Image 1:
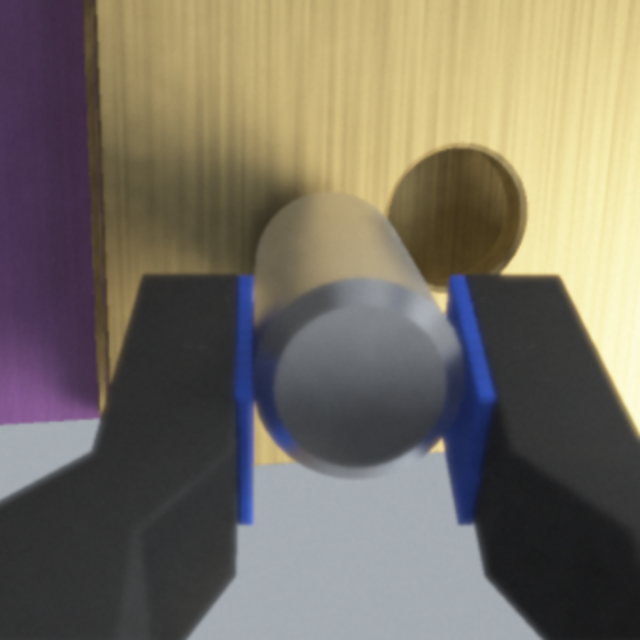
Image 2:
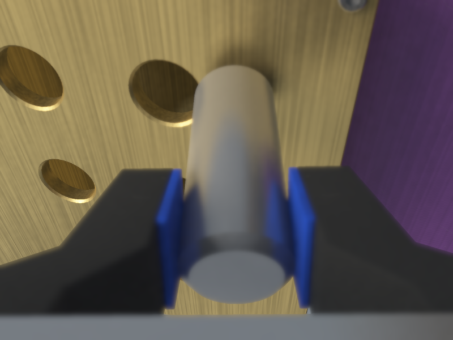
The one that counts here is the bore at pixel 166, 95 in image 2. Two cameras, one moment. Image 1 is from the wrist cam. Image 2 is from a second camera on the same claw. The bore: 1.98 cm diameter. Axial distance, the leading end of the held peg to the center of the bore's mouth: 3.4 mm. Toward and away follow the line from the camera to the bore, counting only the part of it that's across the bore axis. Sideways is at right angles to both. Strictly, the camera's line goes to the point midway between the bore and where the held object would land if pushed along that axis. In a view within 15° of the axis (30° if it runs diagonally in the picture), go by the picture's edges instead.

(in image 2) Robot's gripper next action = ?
Tilt the held peg's back end 10.9 deg to the left and 4.8 deg further from the camera, pivoting on its tip. Move the held peg 16.0 mm to the left and 11.9 mm further from the camera. Then push it straight in.
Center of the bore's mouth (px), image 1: (456, 219)
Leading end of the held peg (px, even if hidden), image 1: (327, 261)
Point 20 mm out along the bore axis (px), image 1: (516, 249)
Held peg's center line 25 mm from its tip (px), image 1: (340, 309)
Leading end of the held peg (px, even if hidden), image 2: (234, 96)
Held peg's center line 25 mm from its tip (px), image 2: (235, 163)
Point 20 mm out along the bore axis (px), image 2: (139, 141)
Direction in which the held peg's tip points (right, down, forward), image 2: [0.01, -0.69, 0.73]
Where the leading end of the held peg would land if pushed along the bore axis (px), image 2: (236, 88)
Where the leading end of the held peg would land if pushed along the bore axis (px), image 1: (321, 255)
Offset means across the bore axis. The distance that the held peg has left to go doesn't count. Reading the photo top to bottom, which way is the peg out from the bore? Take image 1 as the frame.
Toward the bottom
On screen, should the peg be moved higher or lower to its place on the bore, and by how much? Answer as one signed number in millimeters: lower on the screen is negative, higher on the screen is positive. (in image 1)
+4.2 mm
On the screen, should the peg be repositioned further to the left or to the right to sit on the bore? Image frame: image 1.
It should be repositioned further to the right.
